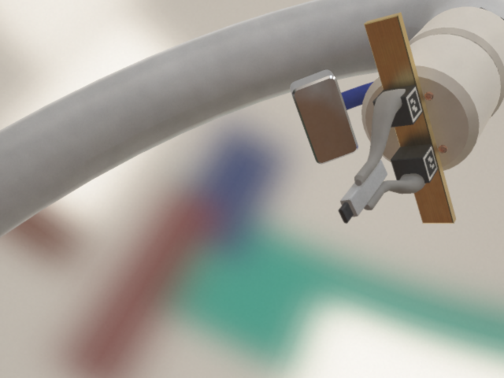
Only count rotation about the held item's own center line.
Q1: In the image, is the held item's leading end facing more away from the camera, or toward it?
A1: Toward
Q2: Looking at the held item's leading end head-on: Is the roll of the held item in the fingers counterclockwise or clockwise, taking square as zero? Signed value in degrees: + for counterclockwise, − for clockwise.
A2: 7
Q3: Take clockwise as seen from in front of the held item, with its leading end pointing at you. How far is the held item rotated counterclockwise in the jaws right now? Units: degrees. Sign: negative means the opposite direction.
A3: 7
